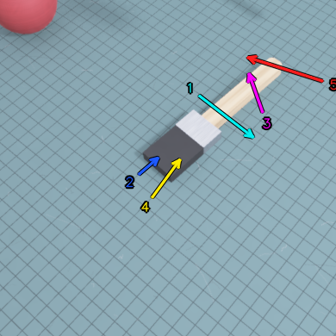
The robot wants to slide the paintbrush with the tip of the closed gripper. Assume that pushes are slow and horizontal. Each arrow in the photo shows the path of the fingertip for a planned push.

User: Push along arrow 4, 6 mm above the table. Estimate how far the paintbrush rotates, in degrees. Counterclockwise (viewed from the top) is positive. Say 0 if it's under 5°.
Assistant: 0

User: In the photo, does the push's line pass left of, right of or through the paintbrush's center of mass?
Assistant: Through it

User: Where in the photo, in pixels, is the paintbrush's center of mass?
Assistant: (210, 121)

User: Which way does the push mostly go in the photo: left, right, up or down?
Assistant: up

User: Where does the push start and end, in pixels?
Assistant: From (152, 197) to (179, 160)
